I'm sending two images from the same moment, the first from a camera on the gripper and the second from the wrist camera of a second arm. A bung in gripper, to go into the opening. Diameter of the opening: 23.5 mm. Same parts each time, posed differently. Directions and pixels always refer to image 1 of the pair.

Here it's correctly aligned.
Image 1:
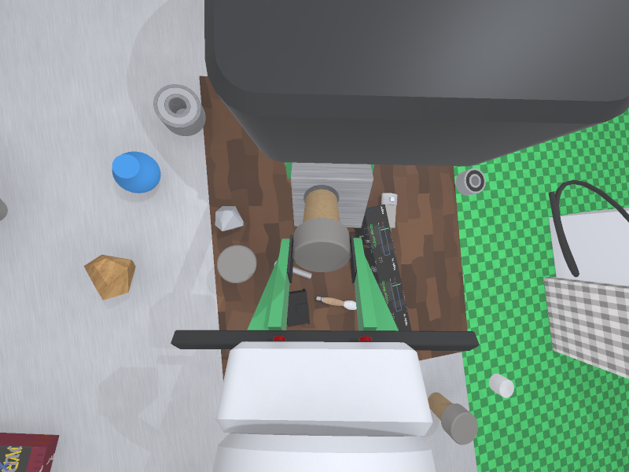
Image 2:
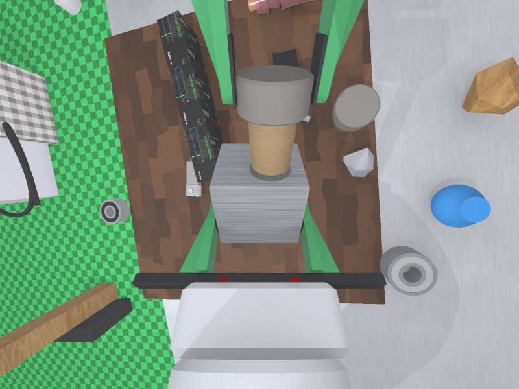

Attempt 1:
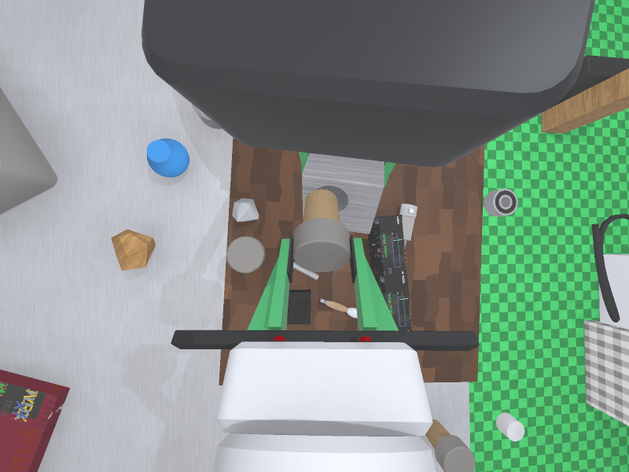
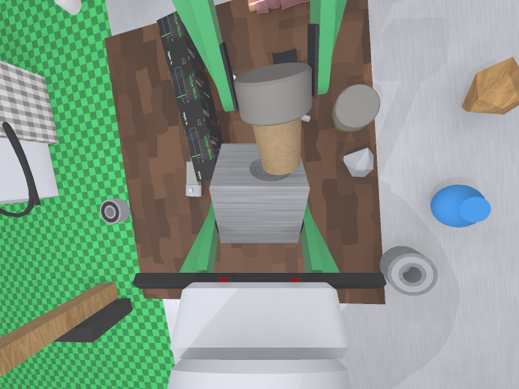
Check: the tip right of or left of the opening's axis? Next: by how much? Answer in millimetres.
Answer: 6 mm left

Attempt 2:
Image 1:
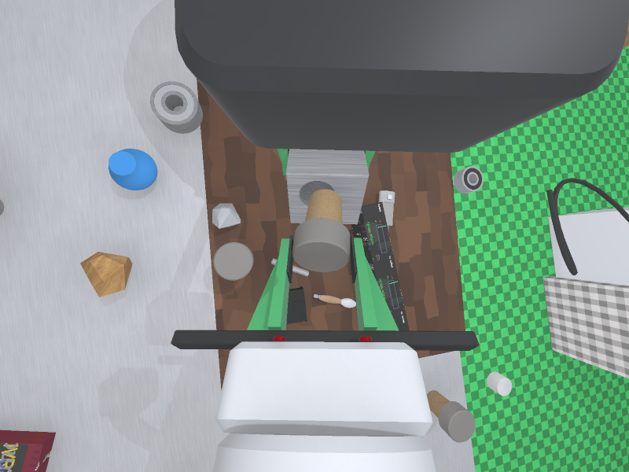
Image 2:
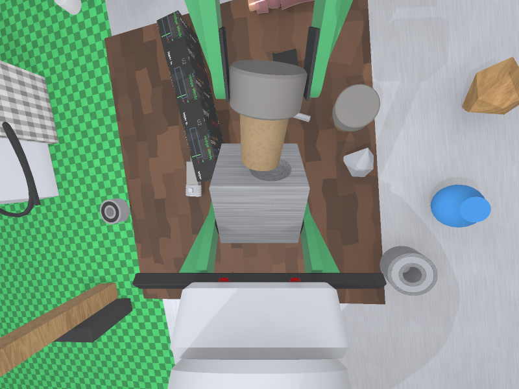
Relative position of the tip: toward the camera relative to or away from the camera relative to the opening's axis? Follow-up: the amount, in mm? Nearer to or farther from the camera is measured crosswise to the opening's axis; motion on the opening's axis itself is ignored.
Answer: 1 mm away
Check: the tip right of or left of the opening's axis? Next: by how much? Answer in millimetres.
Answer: 5 mm right

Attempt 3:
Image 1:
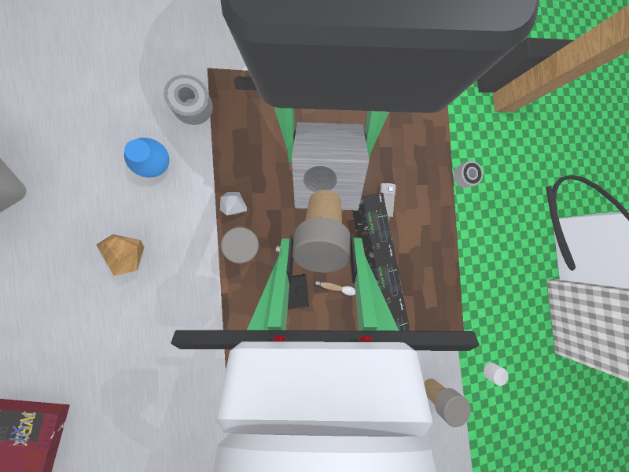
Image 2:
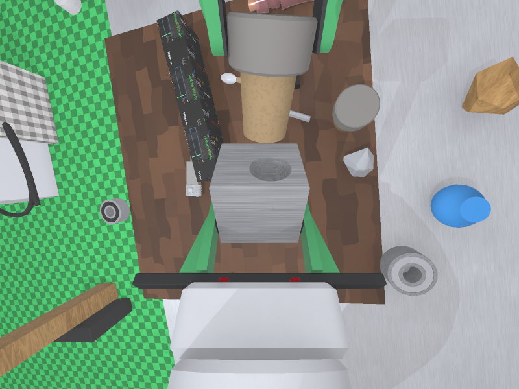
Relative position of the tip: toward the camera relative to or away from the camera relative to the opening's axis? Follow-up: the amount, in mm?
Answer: 2 mm away
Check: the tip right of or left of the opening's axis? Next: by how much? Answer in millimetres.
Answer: 4 mm right
